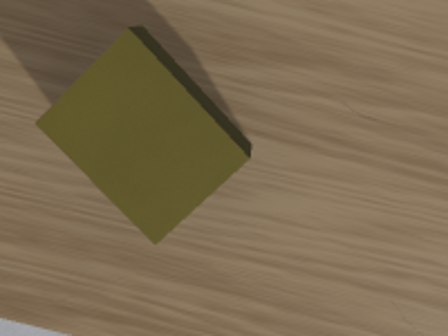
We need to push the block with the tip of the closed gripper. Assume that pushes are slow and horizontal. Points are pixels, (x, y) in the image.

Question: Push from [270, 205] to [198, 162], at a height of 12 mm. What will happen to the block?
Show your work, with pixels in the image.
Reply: In the image, it goes mostly left.
The center of mass is at [148, 134].
The push's line passes through the center of mass.
Pushing left, through the center of mass, slides it with almost no turn.
Answer: It slides along with almost no turn.
